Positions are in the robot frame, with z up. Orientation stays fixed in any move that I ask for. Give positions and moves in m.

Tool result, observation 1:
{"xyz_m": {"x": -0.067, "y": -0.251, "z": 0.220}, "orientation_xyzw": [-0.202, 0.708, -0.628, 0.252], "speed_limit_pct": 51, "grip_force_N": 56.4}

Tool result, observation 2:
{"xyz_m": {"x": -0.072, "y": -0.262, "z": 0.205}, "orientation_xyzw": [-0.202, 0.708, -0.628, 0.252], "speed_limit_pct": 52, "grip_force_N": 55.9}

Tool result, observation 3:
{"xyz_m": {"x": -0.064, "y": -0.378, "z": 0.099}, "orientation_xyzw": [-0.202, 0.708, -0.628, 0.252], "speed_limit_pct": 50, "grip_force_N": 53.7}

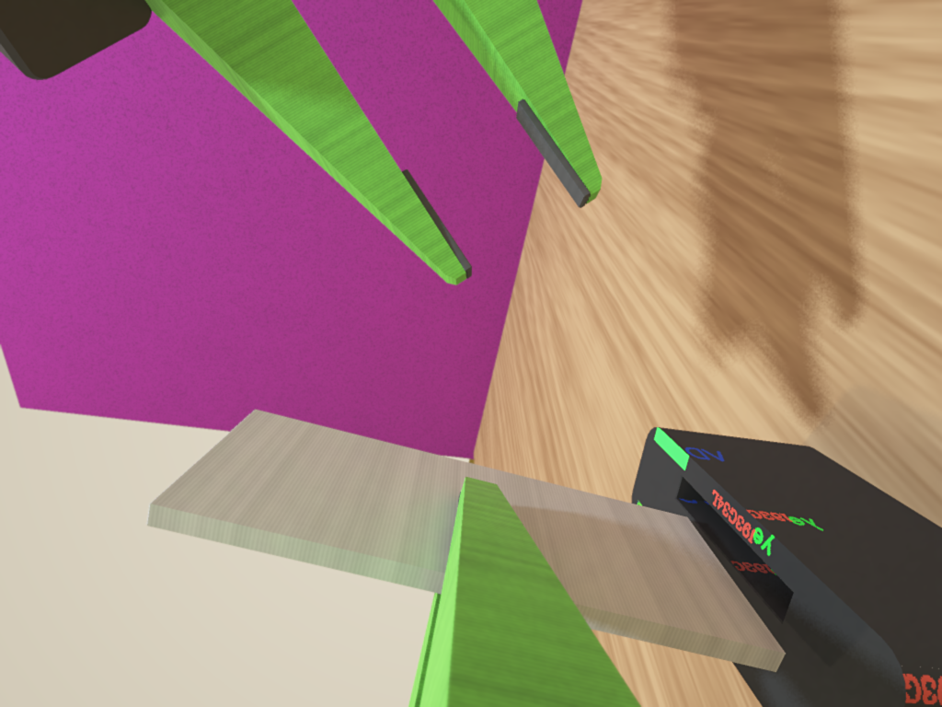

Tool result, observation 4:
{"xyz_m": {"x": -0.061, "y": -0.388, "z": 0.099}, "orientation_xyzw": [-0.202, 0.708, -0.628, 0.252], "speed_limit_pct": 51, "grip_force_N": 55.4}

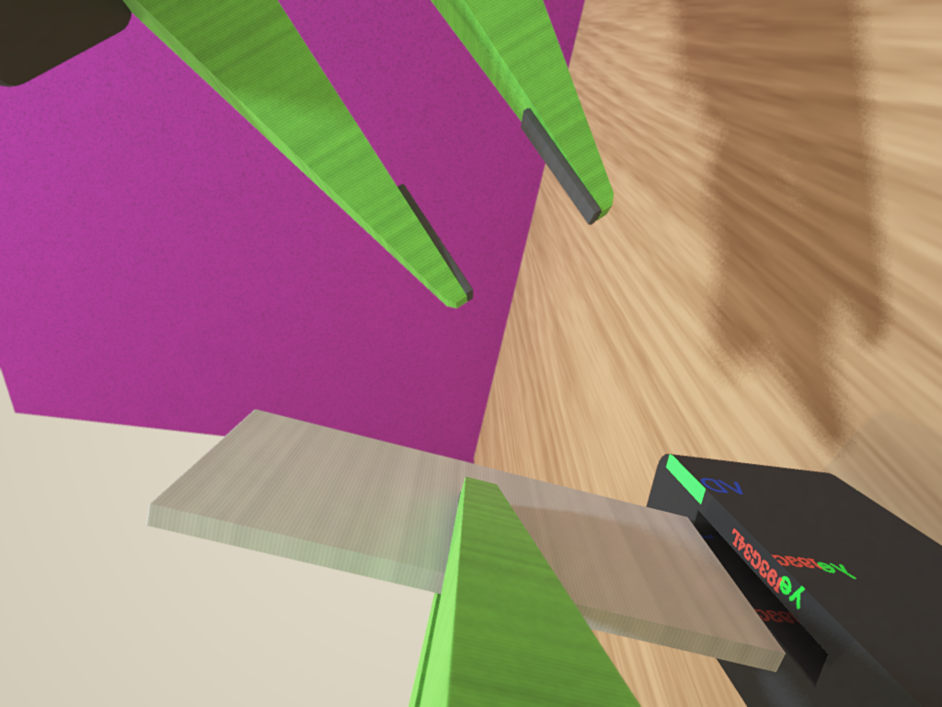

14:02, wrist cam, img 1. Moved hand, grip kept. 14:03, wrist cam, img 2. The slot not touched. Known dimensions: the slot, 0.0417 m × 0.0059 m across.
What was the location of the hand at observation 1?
{"x": -0.067, "y": -0.251, "z": 0.220}
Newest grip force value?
55.4 N
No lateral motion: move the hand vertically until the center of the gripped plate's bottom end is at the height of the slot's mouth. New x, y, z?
{"x": -0.061, "y": -0.388, "z": 0.094}
